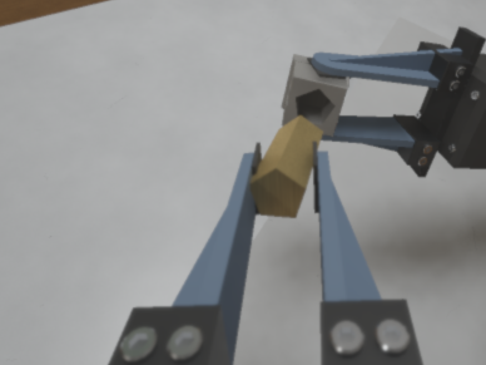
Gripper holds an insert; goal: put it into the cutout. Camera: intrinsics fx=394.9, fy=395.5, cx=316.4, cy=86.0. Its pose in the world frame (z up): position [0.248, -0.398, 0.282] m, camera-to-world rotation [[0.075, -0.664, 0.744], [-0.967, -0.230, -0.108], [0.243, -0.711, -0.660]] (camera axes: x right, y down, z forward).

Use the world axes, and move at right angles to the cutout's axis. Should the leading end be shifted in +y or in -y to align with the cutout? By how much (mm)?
-y, 5.5 mm

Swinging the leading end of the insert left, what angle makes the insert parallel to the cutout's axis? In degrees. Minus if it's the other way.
+8.4

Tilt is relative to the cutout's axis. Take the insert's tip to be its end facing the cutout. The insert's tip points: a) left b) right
b

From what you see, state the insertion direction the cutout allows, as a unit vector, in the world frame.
[0.95, 0.00, -0.31]

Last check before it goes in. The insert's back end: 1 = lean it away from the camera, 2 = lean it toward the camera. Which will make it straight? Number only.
1

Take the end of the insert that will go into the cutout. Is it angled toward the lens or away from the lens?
Away from the lens

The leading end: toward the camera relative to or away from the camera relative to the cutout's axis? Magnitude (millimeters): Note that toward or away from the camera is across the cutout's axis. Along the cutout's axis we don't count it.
toward, 1.4 mm

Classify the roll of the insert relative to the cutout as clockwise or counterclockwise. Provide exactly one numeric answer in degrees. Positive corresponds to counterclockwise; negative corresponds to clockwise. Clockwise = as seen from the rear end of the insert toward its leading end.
+14.8

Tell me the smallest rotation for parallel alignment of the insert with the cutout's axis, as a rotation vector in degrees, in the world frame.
[3, -4, 9]

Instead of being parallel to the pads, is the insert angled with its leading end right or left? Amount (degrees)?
right, 9.2°
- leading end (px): [300, 136]
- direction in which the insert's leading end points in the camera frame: [0.14, -0.31, 0.94]
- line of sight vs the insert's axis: 27.5°
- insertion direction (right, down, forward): [0.00, -0.41, 0.91]
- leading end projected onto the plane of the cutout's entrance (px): [302, 104]
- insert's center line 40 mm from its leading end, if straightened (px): [296, 203]
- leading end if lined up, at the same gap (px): [313, 140]
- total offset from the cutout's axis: 5.5 mm
